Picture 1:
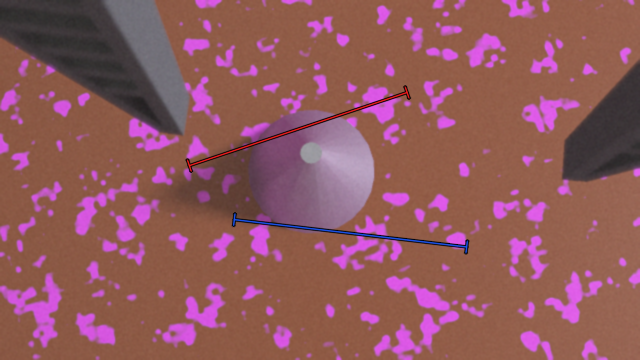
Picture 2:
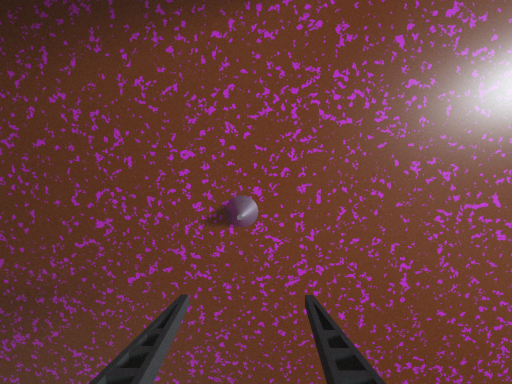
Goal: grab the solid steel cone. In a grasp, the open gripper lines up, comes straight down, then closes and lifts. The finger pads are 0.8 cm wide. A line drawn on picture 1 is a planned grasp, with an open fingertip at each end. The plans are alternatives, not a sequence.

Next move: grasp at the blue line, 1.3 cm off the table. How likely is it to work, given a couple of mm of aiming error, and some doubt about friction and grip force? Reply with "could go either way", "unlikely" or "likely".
unlikely

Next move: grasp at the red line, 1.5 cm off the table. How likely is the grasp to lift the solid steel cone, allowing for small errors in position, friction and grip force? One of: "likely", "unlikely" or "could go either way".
unlikely

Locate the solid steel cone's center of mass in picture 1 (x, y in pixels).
(311, 165)
